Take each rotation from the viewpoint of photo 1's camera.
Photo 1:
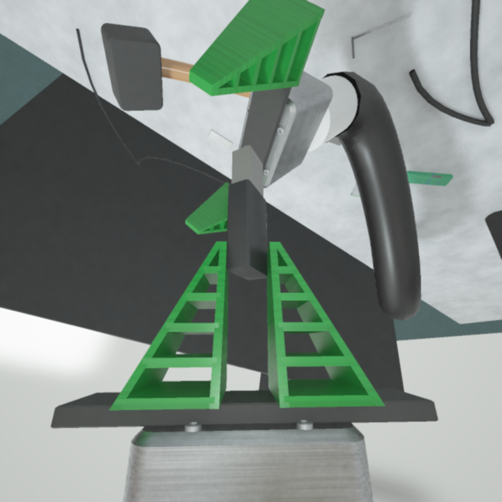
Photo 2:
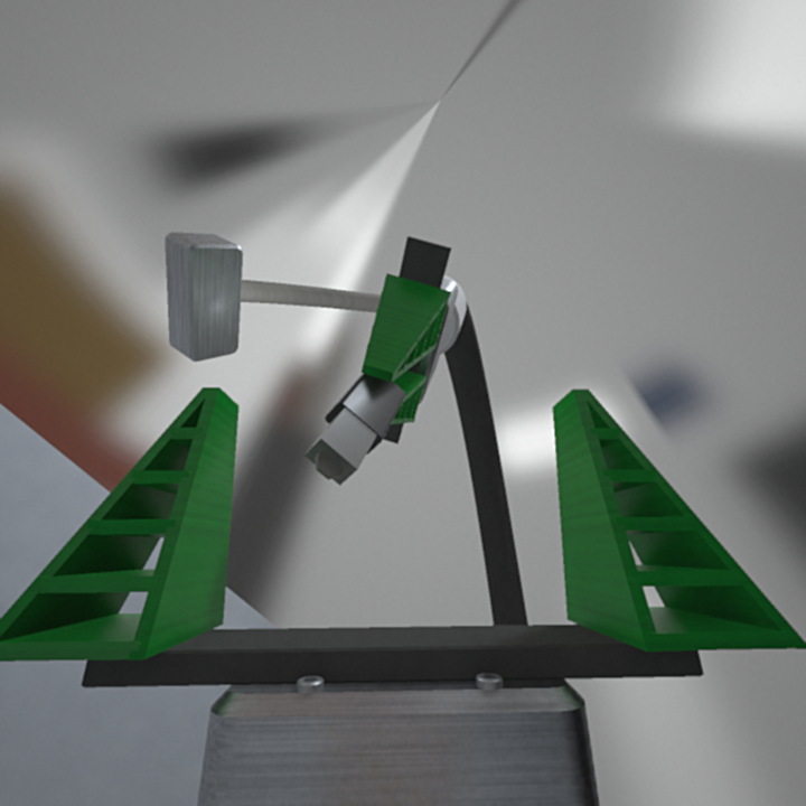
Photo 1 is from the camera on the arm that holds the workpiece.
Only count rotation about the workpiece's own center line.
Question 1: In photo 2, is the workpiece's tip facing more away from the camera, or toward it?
Toward
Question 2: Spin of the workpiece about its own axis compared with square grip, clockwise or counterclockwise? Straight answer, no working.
Counterclockwise
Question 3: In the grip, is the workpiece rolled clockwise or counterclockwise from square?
Counterclockwise
